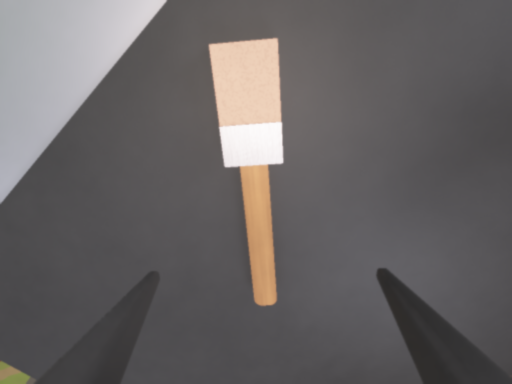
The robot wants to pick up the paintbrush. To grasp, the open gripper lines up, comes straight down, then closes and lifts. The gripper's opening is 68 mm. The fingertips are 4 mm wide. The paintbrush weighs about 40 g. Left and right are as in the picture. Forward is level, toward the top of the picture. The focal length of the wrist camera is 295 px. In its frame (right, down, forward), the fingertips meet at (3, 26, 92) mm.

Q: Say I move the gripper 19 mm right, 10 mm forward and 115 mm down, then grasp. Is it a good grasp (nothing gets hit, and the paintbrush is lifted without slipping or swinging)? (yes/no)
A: no
